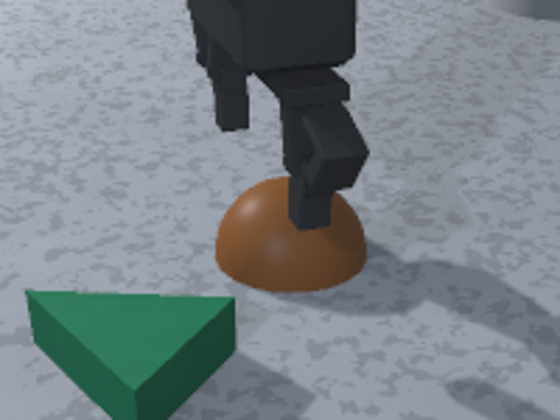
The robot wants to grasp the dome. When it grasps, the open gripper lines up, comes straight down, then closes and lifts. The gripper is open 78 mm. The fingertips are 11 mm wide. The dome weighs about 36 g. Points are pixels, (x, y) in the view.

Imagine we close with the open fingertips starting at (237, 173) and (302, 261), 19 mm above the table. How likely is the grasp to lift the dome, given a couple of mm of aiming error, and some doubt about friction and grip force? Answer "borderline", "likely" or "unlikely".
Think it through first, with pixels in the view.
Way in: clear.
The fingers overlap it by 11 mm from their tips.
They meet a corner or a slope.
That's too steep for friction to hold.
Answer: unlikely
